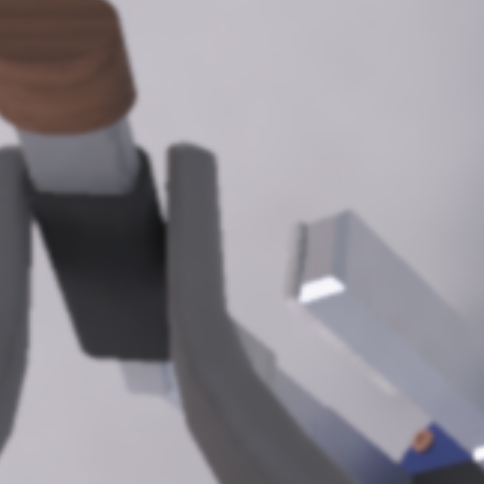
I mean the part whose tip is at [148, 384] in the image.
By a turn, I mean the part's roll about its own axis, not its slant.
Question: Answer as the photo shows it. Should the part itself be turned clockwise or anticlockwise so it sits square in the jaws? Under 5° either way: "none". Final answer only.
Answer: anticlockwise

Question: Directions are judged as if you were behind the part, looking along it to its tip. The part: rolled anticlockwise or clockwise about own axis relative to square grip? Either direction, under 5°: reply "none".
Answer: clockwise

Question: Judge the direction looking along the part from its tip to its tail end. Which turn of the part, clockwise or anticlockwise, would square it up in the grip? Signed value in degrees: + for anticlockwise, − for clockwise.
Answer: -10
